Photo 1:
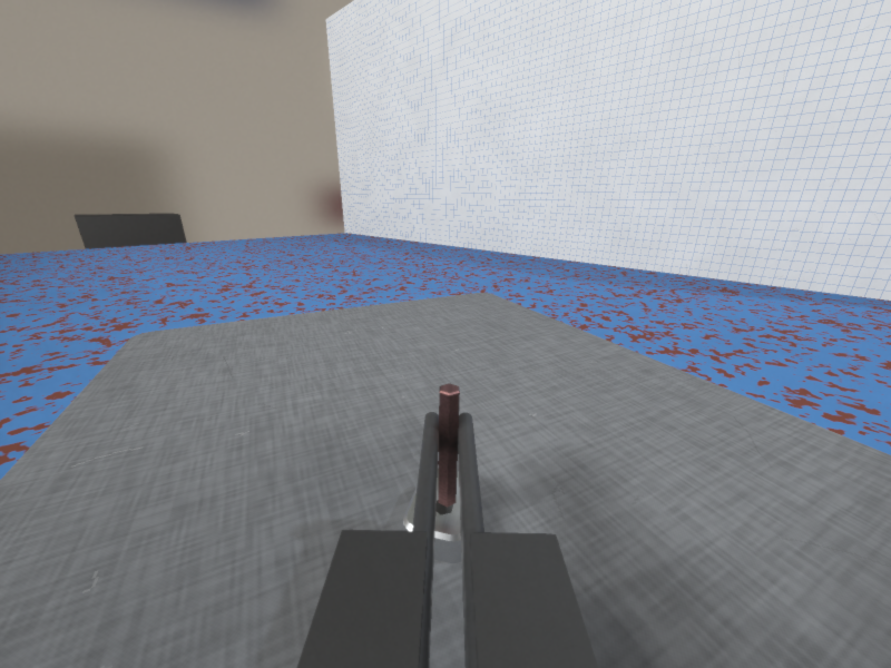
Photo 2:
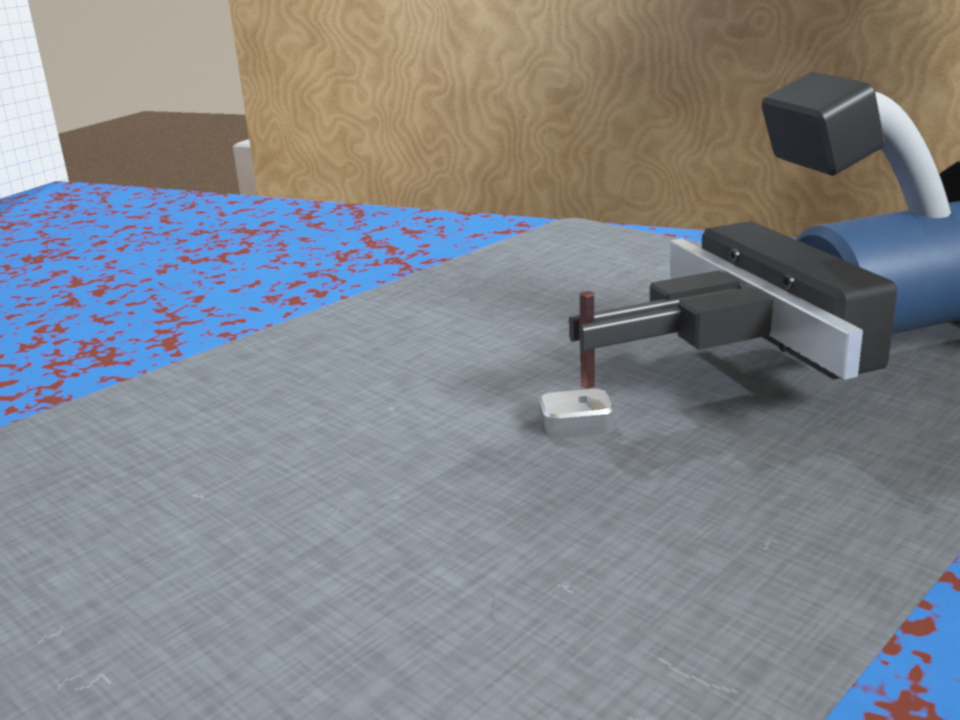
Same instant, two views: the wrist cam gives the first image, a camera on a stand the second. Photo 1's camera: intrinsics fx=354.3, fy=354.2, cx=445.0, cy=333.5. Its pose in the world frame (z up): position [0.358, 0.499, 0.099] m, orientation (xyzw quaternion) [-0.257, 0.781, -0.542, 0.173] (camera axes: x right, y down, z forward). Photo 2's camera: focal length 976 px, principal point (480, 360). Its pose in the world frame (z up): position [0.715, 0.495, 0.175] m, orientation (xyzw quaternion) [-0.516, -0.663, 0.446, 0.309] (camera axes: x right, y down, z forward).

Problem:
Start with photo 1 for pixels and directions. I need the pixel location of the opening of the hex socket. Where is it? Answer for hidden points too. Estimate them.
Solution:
(443, 506)

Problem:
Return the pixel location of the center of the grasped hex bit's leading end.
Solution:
(447, 499)

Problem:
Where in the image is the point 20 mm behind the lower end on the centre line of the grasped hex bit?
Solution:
(448, 440)

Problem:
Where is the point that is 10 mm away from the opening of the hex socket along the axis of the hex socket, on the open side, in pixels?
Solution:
(443, 479)

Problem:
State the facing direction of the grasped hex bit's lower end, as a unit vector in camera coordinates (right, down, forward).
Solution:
[-0.02, 0.94, 0.35]

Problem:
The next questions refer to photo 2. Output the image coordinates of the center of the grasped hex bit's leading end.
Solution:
(587, 386)

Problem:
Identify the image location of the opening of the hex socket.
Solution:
(584, 399)

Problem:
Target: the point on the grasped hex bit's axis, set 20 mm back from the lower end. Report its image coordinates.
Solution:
(587, 334)

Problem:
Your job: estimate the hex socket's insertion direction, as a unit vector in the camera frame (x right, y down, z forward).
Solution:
[0.05, 0.91, 0.41]

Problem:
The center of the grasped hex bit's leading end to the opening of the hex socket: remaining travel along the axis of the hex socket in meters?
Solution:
0.005 m

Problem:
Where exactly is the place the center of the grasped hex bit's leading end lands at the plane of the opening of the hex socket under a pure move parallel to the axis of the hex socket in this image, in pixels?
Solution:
(587, 397)

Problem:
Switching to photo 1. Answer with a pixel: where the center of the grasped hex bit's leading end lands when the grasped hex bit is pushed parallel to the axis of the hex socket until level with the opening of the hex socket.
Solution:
(446, 511)

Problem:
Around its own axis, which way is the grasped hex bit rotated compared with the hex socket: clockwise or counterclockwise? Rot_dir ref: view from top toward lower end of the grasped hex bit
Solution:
counterclockwise

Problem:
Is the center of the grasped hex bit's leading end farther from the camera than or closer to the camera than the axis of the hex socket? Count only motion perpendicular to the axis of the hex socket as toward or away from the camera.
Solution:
closer

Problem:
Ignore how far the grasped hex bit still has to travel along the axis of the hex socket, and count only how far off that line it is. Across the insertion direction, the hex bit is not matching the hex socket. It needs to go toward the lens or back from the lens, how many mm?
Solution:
Back from the lens, 2 mm.

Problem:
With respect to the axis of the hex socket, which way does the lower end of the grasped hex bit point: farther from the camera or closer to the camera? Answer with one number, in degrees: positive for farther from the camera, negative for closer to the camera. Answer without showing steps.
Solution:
-0.1

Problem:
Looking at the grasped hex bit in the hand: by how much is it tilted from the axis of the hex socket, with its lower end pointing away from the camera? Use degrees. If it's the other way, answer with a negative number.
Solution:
-0.1

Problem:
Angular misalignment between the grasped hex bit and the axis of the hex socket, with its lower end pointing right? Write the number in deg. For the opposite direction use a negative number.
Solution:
-0.4
